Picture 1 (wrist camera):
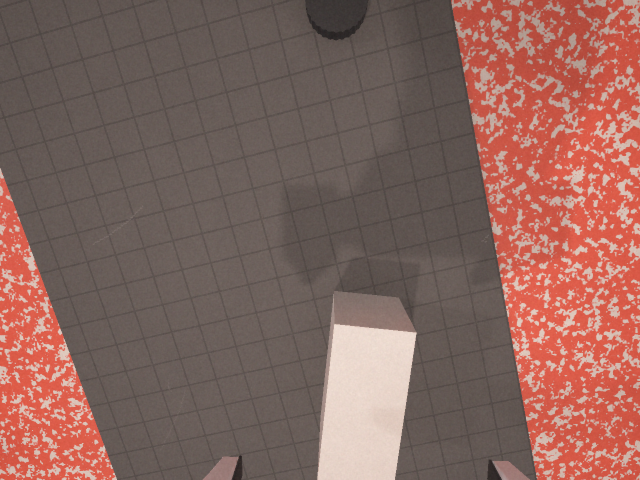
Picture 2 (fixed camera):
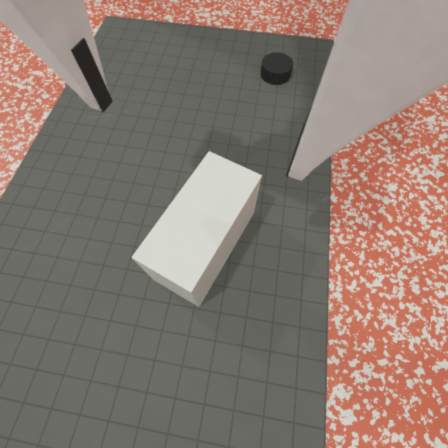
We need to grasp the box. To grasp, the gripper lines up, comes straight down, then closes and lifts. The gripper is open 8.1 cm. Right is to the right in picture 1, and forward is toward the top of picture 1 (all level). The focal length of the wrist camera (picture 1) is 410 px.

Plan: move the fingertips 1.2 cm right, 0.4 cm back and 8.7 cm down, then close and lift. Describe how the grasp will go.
It's held firmly, and lifts cleanly.
